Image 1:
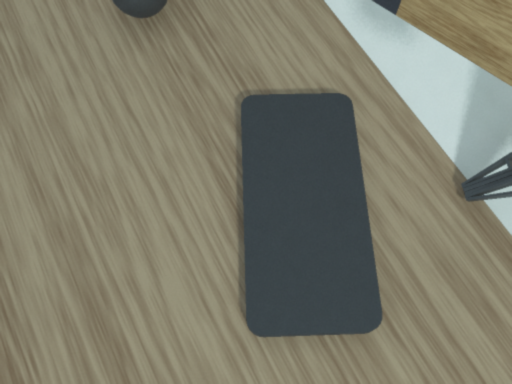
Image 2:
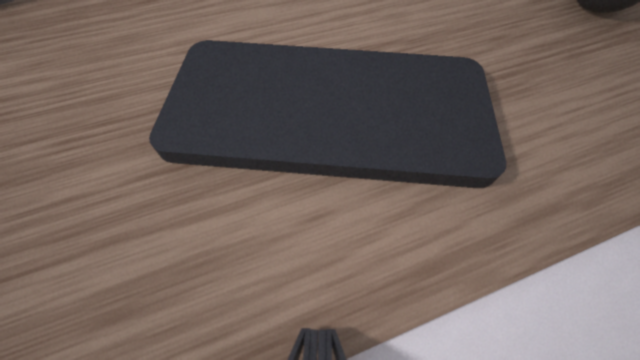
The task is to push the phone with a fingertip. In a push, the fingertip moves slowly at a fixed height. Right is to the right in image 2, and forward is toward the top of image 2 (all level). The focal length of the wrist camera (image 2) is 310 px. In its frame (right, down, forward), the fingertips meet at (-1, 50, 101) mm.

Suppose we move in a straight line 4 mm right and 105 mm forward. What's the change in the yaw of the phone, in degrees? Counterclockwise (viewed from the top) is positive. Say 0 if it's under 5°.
0

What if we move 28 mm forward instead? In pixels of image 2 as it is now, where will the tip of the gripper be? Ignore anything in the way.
(318, 250)

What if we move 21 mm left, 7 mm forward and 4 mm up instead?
(254, 310)
